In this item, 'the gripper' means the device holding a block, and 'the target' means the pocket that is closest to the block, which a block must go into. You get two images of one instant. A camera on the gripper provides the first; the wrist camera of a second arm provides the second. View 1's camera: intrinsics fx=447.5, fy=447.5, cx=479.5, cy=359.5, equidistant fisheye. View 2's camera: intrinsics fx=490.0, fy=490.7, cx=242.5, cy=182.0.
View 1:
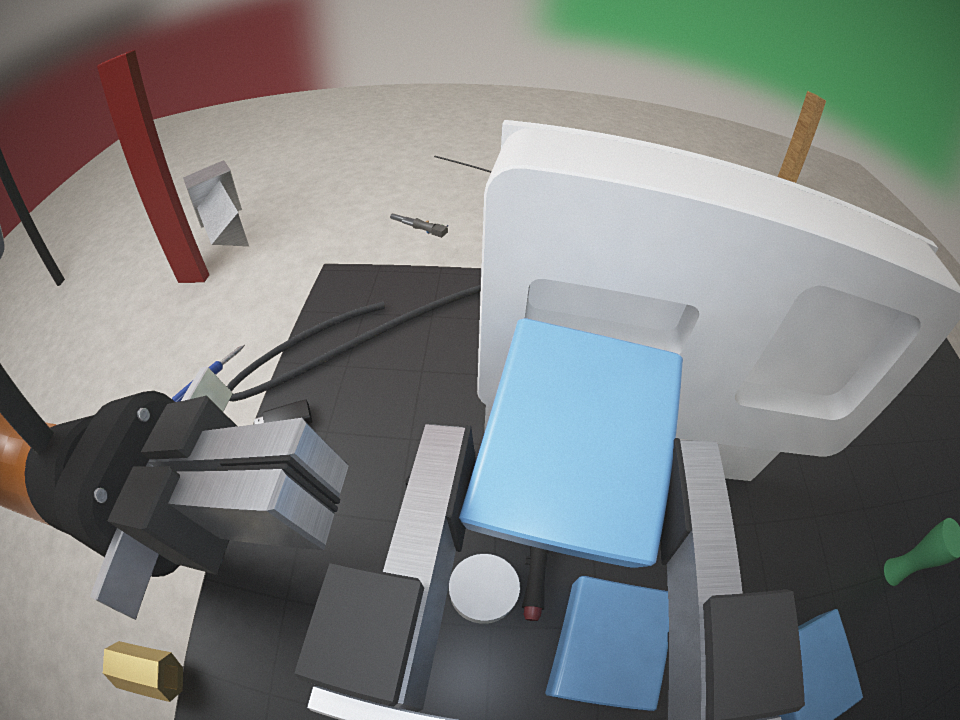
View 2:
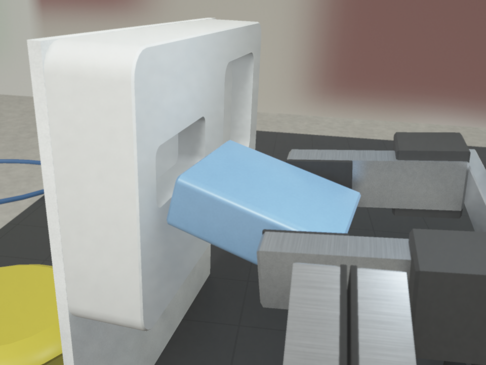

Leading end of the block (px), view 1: [597, 351]
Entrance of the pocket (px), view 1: [610, 320]
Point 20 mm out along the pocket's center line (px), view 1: [611, 367]
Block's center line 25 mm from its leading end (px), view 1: [583, 424]
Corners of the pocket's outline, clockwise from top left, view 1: [530, 276], [703, 307], [678, 359], [522, 333]
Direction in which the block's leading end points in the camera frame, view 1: [0.28, -0.86, 0.43]
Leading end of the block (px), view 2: [199, 177]
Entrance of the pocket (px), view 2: [183, 158]
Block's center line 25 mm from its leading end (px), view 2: [255, 201]
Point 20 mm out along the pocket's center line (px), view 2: [230, 163]
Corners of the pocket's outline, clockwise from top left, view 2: [155, 148], [205, 114], [204, 165], [156, 211]
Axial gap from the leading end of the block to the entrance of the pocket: 8.2 mm
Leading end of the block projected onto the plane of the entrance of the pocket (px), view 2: [180, 175]
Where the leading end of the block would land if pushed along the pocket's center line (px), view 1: [597, 332]
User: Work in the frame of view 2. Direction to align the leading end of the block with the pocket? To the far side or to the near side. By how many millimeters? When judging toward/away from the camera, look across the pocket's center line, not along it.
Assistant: Far side, 0.6 mm
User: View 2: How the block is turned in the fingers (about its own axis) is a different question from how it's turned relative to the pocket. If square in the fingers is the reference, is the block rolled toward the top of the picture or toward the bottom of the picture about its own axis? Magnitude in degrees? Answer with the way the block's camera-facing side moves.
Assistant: Up, 4°
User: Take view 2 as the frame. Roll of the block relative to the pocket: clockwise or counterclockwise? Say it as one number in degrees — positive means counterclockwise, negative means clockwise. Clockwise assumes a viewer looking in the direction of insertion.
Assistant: +1
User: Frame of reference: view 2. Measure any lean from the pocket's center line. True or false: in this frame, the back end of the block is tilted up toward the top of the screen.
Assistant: False
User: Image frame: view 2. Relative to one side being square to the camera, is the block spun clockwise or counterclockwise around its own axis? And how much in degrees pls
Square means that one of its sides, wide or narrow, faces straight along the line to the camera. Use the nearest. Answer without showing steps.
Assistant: Counterclockwise, 28°
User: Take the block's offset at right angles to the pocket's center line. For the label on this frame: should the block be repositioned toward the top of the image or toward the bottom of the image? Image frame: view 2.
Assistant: Top
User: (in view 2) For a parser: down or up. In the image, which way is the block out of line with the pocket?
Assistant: down
